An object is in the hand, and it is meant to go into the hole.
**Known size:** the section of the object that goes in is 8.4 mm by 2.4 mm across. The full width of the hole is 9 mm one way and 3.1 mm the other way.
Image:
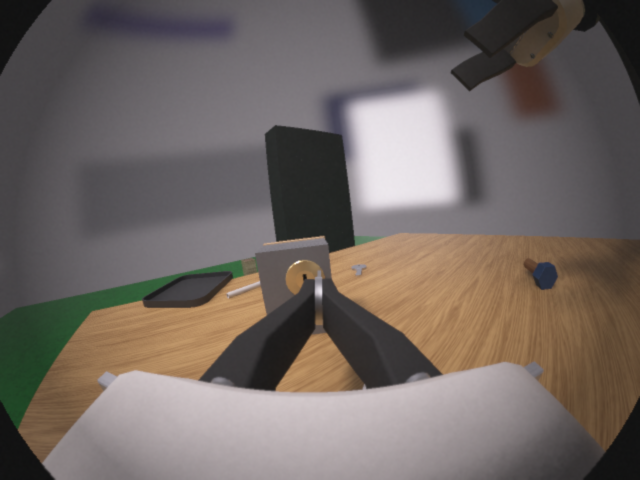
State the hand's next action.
Swing the object's rear end 4° to the right, pivoting on its tip. Twist it 5° anticlockwise, as seen from its rear end. Shift the object 10.8 mm to the left and 4.9 mm away from the viewer. Then push it straight in.
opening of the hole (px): [305, 279]
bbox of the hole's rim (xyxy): [302, 273, 307, 285]
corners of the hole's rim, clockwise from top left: [302, 274], [306, 273], [307, 285], [303, 285]
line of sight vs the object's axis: 18°
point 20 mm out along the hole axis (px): [305, 288]
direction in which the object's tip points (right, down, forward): [0.01, -0.15, 0.99]
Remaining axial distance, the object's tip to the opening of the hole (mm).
Unclear from this far: about 1 to 19 mm. A closer look would help.
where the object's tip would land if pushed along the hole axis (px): [318, 272]
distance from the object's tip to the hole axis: 11.9 mm
